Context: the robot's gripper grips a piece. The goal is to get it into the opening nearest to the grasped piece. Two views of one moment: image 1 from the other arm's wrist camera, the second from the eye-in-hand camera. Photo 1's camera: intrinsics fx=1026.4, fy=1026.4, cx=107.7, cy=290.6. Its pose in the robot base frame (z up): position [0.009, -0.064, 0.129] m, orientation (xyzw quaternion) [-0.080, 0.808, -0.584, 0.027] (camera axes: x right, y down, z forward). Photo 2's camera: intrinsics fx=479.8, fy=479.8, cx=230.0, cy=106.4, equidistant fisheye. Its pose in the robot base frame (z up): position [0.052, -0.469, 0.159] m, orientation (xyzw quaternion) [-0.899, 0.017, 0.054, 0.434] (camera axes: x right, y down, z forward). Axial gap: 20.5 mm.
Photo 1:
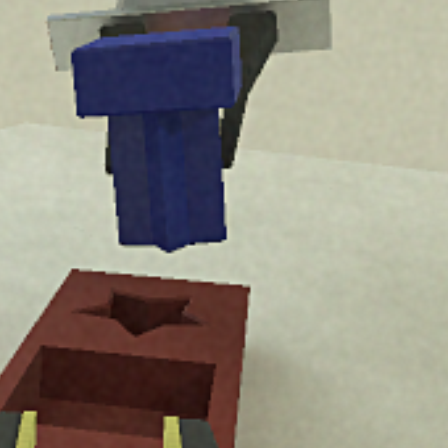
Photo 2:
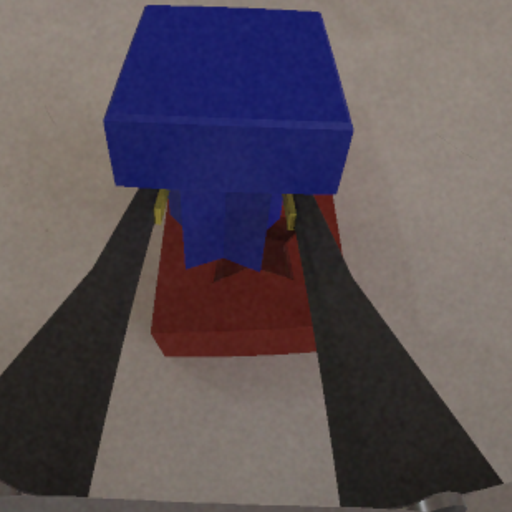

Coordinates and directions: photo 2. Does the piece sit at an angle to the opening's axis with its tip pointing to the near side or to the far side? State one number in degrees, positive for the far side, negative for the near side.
1
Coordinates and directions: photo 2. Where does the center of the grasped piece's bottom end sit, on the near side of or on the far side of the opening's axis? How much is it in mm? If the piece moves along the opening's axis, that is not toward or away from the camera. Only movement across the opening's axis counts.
near side, 12 mm
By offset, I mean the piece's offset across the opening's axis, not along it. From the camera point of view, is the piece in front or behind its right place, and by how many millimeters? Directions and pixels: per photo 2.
In front, 12 mm
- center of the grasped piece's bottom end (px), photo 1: (174, 239)
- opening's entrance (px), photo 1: (144, 311)
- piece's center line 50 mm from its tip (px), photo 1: (162, 82)
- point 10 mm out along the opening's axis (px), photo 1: (146, 280)
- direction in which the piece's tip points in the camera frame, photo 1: [0.09, 0.95, 0.29]
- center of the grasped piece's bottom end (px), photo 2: (224, 232)
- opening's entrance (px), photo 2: (251, 236)
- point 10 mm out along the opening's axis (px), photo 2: (248, 219)
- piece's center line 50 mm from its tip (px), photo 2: (229, 102)
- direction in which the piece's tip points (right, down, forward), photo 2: [-0.03, 0.78, 0.62]
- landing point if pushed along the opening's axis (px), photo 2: (231, 268)
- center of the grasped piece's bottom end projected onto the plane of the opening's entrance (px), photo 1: (170, 300)
